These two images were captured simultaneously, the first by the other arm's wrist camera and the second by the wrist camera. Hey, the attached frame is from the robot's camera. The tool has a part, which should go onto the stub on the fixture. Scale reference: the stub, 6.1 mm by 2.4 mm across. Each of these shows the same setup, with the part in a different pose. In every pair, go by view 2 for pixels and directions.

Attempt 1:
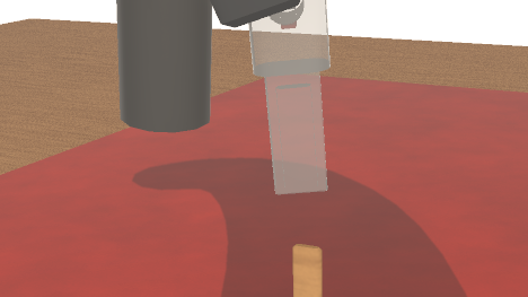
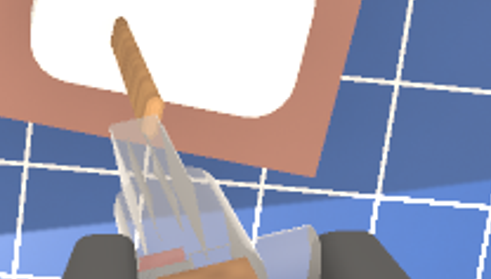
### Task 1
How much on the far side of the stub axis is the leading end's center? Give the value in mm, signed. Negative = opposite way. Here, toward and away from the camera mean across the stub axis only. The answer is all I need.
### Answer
1
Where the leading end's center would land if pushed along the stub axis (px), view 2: (132, 131)

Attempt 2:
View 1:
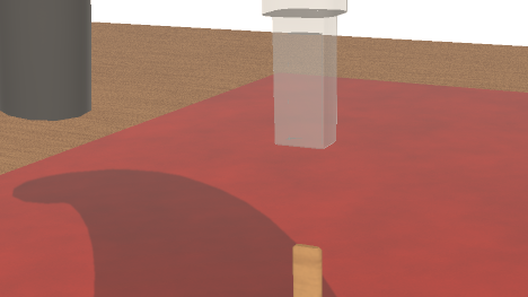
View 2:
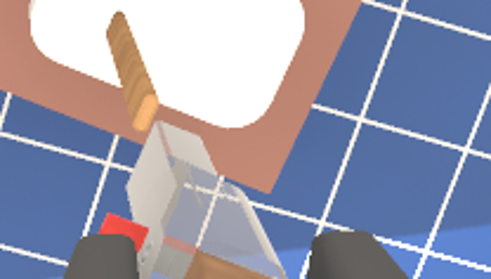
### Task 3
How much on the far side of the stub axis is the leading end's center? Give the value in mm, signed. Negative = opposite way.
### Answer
0
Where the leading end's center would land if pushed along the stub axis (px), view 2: (146, 115)

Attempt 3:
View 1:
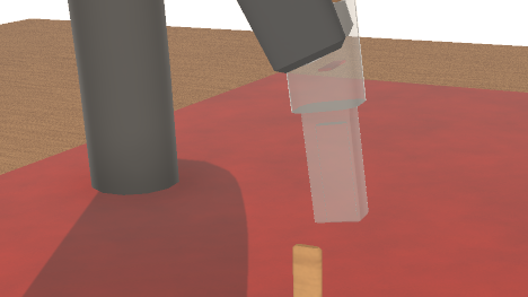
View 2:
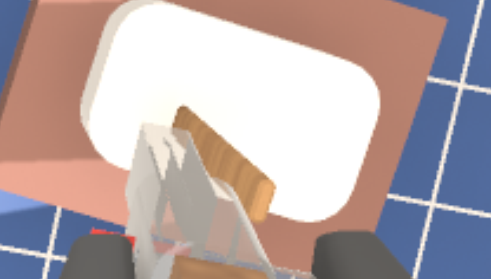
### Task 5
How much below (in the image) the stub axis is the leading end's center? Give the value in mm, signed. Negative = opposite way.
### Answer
-6
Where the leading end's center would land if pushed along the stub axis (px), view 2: (155, 160)

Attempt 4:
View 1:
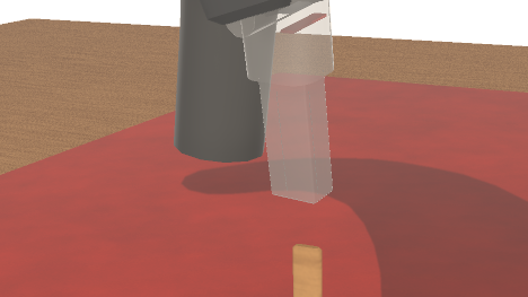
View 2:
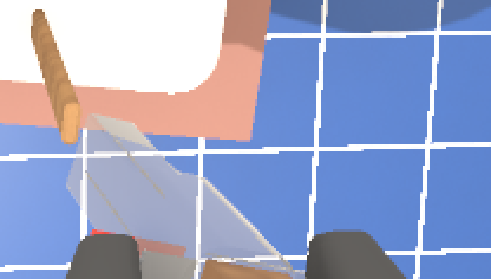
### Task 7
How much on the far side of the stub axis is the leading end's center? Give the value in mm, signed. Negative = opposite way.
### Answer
1
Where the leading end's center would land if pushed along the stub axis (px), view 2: (88, 125)

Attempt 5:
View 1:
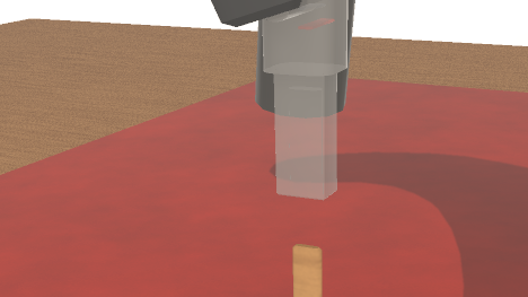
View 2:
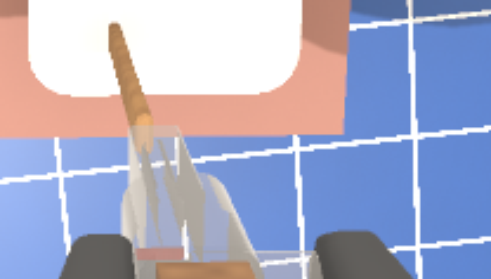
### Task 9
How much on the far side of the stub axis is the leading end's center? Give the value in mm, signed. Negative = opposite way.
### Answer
0
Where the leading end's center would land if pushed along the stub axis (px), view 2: (144, 136)
